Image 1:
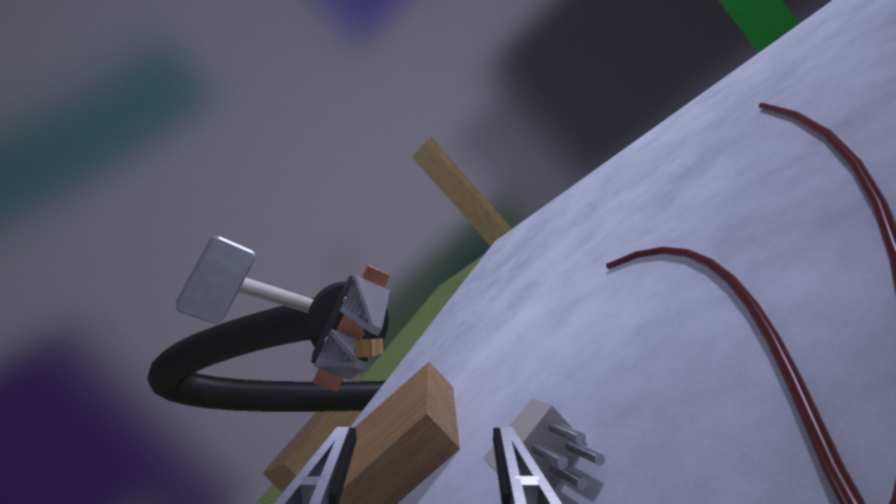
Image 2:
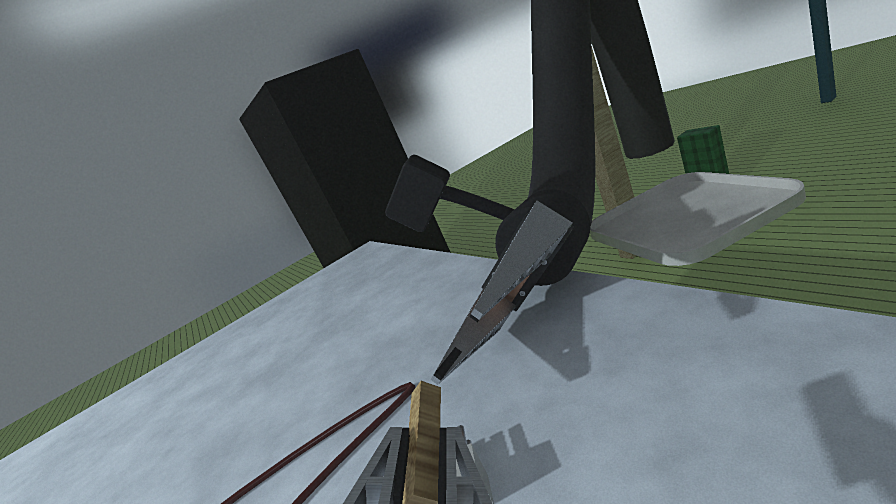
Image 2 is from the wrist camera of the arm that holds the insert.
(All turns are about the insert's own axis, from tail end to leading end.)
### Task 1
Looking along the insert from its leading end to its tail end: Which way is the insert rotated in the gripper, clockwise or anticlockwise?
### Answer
anticlockwise

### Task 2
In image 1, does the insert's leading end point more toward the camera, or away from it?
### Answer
toward

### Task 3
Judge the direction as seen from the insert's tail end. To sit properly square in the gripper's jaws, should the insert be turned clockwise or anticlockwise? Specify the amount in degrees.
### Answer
27 degrees anticlockwise

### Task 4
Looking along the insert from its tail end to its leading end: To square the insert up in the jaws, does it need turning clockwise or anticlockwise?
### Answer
anticlockwise

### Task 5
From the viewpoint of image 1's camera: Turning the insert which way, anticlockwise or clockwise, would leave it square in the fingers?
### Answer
clockwise
